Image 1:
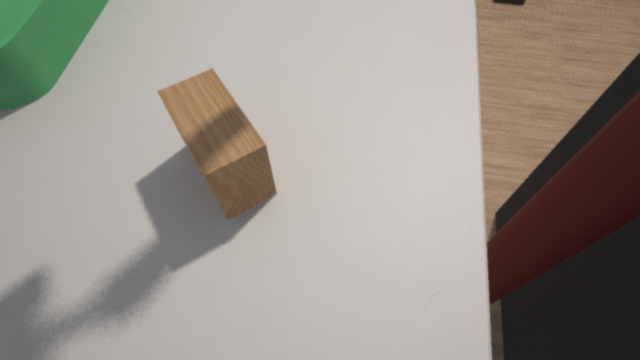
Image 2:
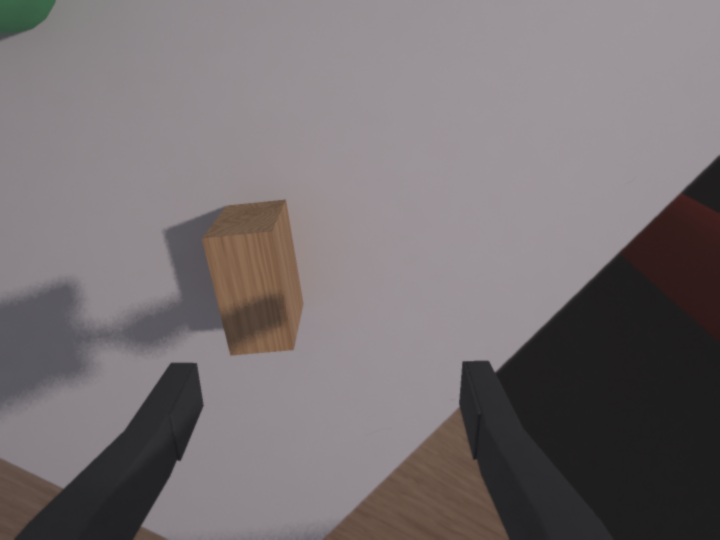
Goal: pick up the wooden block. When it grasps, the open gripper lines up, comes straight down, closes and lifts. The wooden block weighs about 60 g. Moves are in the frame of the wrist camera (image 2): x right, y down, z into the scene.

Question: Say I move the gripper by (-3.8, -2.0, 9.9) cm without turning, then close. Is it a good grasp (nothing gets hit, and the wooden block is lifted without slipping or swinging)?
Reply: No

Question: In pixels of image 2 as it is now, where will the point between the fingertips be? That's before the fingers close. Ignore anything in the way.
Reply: (260, 296)

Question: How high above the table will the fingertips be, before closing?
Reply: 5.2 cm
